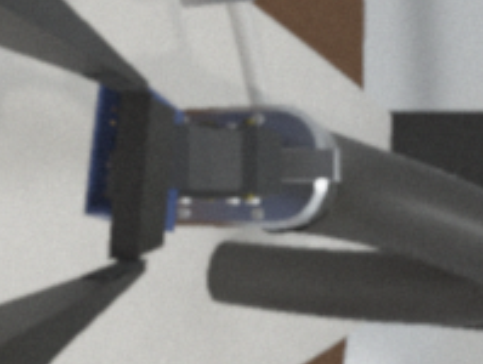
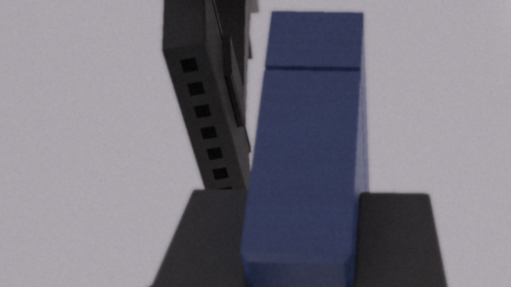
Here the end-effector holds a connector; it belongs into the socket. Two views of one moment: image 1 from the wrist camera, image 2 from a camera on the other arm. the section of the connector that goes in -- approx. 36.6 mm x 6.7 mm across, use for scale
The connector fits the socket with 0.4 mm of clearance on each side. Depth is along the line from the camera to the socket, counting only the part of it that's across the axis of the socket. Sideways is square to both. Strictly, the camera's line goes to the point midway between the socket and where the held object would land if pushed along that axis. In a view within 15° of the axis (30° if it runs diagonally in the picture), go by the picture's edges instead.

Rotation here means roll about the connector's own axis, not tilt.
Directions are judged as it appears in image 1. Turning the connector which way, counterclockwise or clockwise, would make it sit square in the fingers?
counterclockwise

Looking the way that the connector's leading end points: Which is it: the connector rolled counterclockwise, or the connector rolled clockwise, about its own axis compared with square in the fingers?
clockwise

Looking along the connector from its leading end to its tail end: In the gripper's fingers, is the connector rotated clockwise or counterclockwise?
counterclockwise

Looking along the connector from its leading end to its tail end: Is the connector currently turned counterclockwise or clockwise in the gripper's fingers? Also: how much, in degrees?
5 deg counterclockwise
